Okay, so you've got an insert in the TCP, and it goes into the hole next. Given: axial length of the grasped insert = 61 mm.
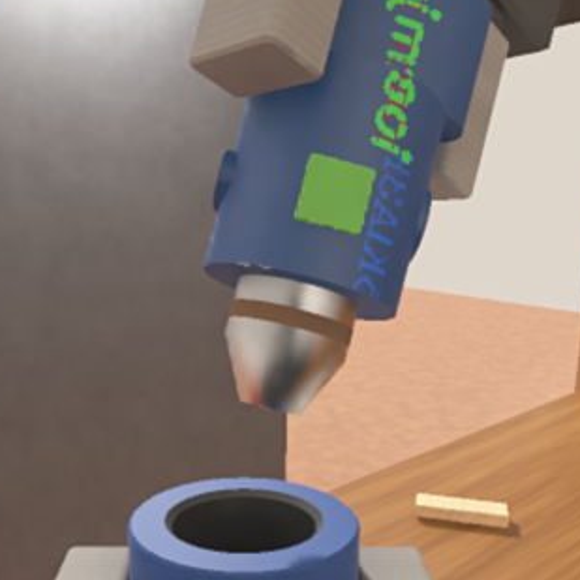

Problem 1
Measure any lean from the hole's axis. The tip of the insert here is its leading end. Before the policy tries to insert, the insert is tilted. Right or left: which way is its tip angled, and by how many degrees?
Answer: Left, 14 degrees
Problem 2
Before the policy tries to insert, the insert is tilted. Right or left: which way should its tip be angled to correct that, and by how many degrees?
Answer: Right, 14 degrees
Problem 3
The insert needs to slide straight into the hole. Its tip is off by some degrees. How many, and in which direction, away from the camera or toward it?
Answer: 15 degrees, toward the camera.
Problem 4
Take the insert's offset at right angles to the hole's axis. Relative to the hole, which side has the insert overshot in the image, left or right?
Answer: Right
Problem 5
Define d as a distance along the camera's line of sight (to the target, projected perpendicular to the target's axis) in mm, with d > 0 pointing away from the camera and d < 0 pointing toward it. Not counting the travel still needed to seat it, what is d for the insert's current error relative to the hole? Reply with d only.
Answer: 6.2
